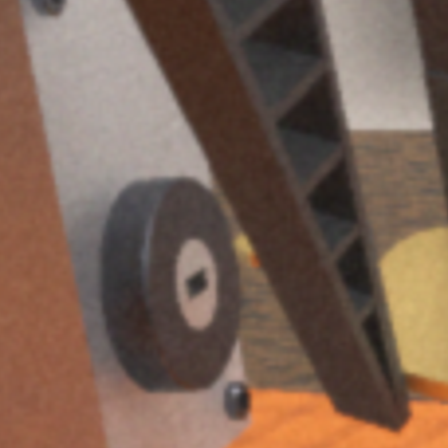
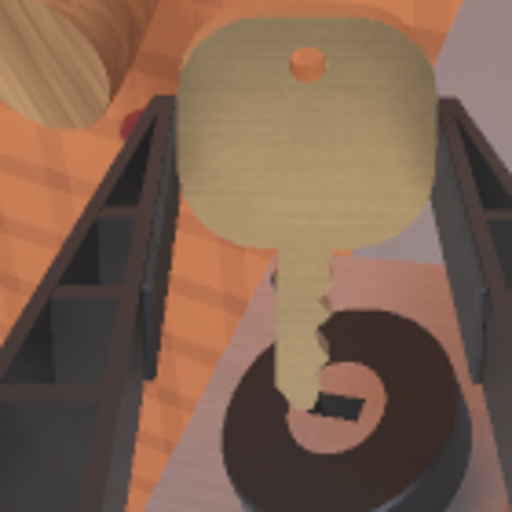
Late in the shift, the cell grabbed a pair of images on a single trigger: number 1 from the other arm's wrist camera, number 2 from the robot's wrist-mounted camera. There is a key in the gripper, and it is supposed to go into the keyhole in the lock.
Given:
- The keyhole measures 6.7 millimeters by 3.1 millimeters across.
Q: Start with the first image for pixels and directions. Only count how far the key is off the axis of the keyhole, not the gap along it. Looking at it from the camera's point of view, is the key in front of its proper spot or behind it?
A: front

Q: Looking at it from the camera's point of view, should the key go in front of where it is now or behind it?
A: behind

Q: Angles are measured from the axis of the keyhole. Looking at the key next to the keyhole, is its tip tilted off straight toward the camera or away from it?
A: Its tip is tilted off away from the camera.

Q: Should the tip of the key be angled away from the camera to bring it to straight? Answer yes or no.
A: no

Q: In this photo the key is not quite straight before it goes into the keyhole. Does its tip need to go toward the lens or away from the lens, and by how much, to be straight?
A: Toward the lens, 11°

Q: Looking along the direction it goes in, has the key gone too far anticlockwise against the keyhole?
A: Yes

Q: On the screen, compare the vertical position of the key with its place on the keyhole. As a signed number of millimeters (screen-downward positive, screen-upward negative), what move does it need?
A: +4.9 mm

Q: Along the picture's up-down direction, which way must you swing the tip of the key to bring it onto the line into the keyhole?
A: Downward

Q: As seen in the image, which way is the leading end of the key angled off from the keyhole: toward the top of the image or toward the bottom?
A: top

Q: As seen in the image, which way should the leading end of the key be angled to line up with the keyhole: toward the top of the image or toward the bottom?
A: bottom
